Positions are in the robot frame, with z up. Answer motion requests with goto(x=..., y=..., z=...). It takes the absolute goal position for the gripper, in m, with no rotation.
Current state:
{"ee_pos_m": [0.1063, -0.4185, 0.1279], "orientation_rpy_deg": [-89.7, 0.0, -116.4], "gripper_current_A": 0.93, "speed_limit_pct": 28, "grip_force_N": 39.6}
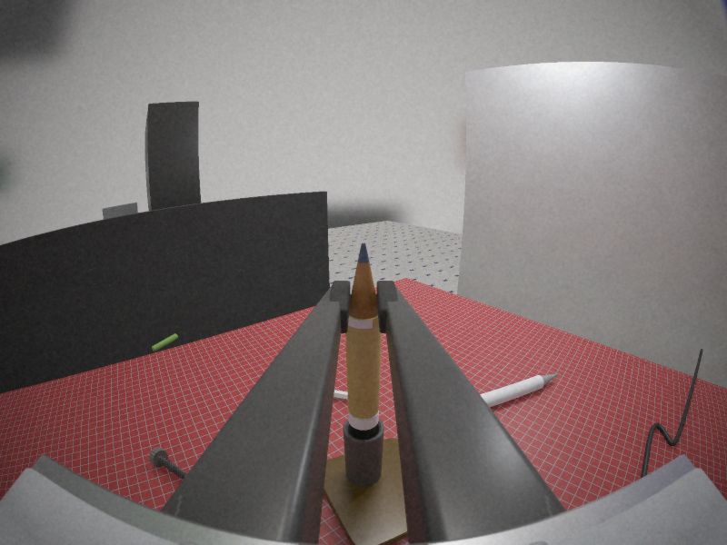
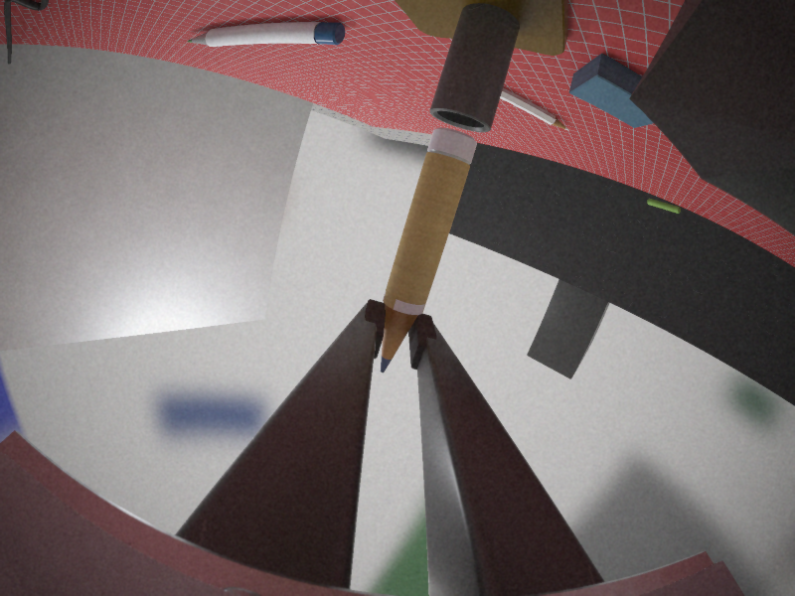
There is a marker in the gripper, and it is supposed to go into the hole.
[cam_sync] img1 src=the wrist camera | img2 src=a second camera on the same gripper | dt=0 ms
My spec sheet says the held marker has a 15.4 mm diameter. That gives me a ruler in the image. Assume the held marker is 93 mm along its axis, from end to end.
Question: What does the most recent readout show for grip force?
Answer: 39.6 N
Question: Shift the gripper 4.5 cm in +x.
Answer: goto(x=0.1513, y=-0.4185, z=0.1279)
